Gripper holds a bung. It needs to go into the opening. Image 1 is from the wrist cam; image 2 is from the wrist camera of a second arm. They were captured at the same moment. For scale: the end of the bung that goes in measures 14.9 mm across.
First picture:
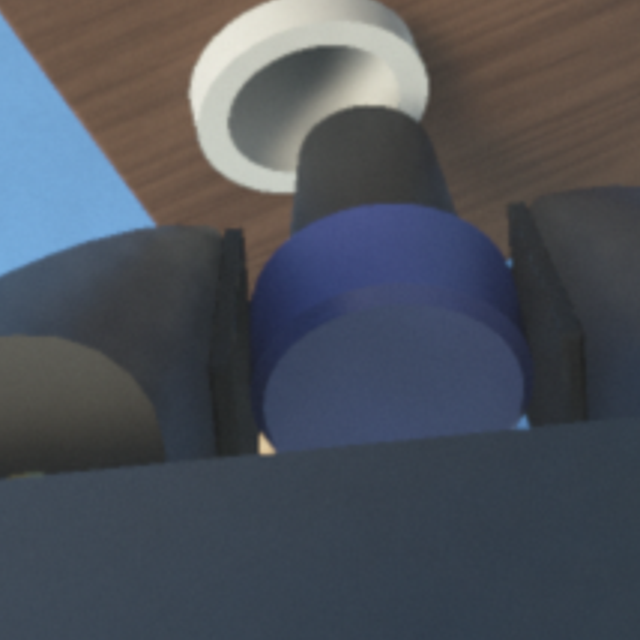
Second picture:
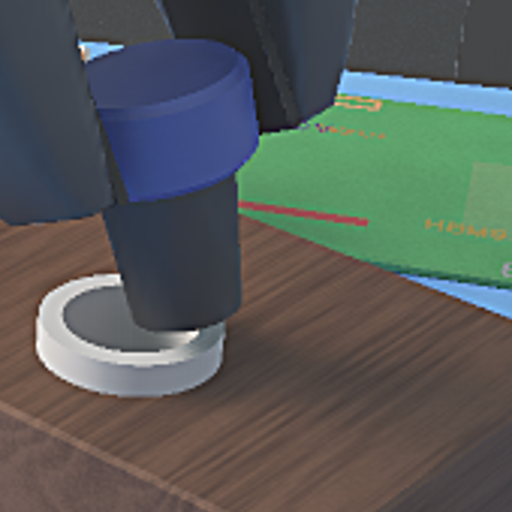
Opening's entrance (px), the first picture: [314, 111]
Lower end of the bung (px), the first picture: [365, 160]
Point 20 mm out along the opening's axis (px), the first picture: [370, 291]
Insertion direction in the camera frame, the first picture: [-0.25, -0.62, 0.75]
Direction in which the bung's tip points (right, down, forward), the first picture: [-0.08, -0.50, 0.86]
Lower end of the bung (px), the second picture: [186, 306]
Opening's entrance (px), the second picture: [131, 318]
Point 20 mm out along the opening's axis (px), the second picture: [145, 155]
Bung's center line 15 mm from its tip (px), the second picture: [166, 183]
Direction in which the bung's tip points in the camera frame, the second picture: [0.21, 0.86, 0.47]
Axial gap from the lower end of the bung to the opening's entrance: 2.7 mm
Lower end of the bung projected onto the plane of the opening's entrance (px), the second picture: [184, 328]
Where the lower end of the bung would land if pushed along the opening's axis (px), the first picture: [358, 138]
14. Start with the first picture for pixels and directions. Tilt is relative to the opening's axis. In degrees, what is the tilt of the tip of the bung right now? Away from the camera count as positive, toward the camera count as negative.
+11°
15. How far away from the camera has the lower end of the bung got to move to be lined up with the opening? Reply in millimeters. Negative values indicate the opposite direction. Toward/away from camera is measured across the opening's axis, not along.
-5.3
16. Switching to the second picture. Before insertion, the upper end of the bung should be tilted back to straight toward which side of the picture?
Right
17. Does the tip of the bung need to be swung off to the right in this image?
No.
